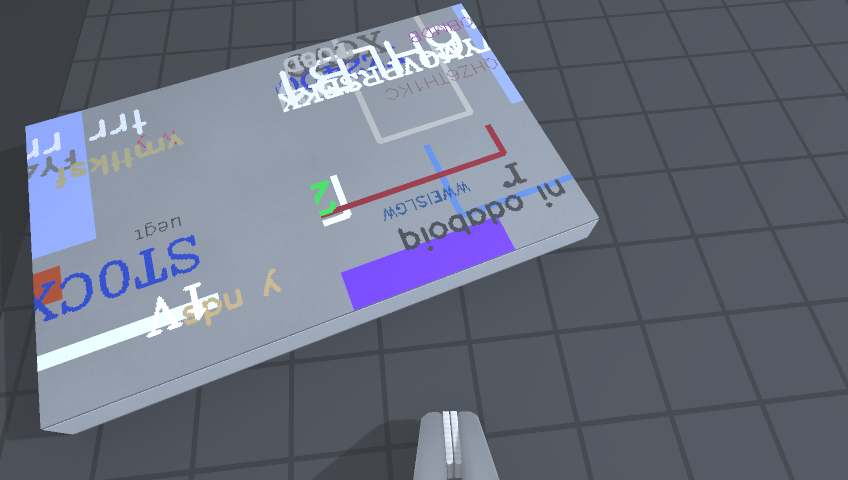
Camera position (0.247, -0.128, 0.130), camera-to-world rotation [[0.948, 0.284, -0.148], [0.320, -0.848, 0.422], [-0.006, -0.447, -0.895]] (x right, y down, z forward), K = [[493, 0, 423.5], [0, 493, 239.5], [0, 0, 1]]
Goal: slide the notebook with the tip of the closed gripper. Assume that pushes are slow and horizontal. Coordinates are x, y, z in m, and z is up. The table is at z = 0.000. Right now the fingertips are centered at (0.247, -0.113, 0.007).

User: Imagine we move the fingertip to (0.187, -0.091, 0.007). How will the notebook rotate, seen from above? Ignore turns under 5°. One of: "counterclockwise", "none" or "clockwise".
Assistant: clockwise

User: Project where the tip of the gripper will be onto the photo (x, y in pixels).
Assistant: (263, 266)

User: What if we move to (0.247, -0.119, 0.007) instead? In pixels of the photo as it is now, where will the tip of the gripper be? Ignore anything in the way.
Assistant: (440, 448)
